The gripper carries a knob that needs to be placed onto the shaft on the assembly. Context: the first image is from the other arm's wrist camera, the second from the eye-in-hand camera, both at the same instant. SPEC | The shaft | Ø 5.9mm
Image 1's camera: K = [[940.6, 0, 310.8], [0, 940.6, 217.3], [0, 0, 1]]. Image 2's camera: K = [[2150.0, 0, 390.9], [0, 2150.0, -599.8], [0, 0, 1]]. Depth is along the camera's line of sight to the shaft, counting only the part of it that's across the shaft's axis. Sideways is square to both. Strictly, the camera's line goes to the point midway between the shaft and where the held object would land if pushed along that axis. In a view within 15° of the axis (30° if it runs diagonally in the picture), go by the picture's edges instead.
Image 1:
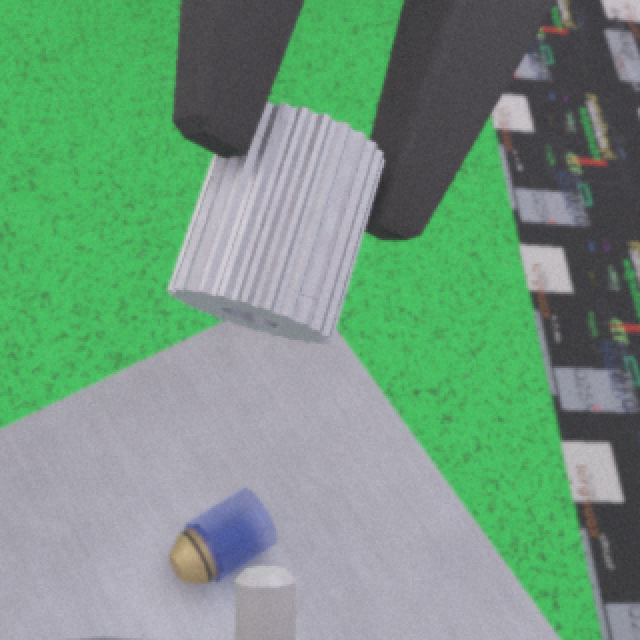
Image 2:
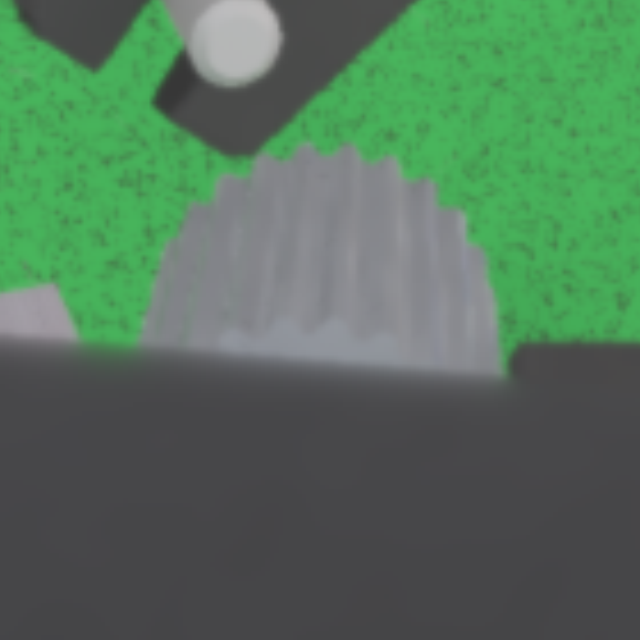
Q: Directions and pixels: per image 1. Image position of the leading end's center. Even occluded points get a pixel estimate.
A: (249, 317)
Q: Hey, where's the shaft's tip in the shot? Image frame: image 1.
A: (265, 570)
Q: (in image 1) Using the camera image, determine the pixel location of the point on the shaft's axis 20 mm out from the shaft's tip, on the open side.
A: (267, 362)
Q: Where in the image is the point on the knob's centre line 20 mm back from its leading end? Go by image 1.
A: (303, 146)
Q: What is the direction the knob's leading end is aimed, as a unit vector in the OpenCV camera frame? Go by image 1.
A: [-0.28, 0.92, -0.26]
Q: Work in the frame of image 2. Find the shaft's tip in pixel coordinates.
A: (238, 46)
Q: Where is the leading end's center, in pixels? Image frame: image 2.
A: (323, 313)
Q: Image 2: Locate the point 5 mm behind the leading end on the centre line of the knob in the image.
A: (319, 356)
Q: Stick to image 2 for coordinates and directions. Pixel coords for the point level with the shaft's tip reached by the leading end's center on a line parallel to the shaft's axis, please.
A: (222, 120)
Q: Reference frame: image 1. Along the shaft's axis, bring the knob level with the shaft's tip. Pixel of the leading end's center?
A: (247, 561)
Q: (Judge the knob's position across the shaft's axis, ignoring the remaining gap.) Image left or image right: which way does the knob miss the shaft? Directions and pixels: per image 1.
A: Image left
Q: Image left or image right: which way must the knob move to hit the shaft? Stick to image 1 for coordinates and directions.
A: Image right
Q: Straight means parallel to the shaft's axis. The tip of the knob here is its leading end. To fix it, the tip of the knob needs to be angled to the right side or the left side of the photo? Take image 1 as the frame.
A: It needs to be angled to the right side.
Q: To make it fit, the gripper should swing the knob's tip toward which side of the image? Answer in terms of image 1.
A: Right
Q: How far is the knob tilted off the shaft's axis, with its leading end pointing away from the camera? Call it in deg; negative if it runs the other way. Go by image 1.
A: -6
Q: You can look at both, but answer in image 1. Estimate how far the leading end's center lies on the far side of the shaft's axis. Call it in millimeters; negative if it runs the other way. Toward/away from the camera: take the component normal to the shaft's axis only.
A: 4.5
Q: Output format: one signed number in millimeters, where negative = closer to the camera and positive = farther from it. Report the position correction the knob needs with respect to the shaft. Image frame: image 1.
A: -4.5
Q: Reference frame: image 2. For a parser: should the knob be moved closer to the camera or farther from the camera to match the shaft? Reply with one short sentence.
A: It should be moved closer to the camera.
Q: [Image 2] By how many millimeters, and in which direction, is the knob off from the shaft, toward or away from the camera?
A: 3.7 mm away from the camera
